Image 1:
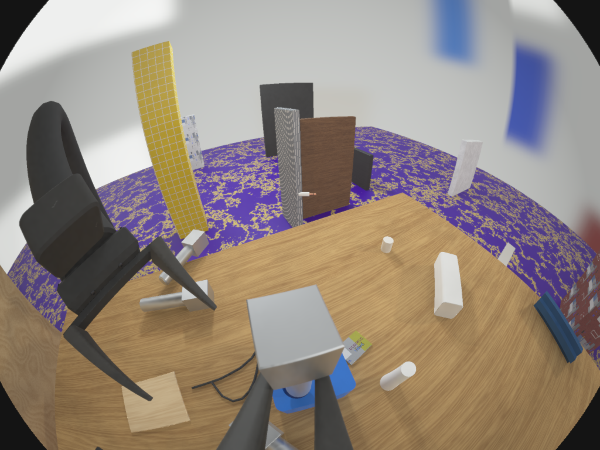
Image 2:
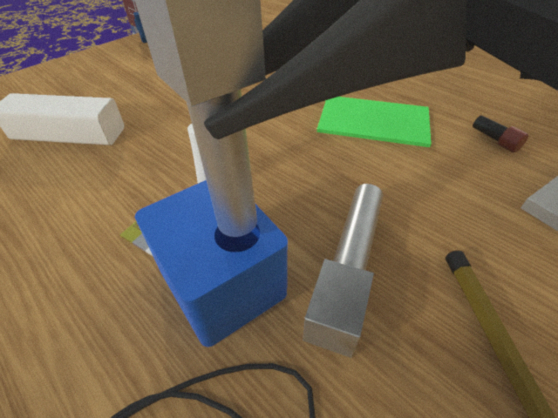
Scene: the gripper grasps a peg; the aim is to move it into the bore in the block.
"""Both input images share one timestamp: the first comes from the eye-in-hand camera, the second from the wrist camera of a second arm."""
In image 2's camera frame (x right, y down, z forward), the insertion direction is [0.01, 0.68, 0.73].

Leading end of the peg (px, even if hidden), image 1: (298, 386)
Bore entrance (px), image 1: (296, 385)
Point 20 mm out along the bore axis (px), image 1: (294, 380)
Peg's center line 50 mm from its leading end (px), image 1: (296, 368)
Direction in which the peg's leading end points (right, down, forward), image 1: [0.01, 0.81, 0.58]
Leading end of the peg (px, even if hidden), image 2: (237, 224)
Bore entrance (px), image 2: (237, 233)
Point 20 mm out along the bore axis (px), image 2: (232, 203)
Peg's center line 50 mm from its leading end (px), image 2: (220, 129)
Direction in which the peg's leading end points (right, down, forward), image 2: [0.04, 0.69, 0.72]
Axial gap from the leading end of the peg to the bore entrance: 4.4 mm
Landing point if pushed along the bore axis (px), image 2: (238, 230)
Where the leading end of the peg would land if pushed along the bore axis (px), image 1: (298, 387)
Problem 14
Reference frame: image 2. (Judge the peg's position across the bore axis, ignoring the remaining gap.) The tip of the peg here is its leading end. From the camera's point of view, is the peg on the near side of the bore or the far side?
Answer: The far side.
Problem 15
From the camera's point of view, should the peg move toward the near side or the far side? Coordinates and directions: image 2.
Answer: Toward the near side.
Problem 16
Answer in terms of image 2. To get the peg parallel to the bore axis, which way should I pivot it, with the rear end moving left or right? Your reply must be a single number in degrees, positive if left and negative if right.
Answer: -1
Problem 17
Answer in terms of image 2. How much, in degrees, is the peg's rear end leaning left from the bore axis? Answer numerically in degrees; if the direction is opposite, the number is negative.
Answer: 1
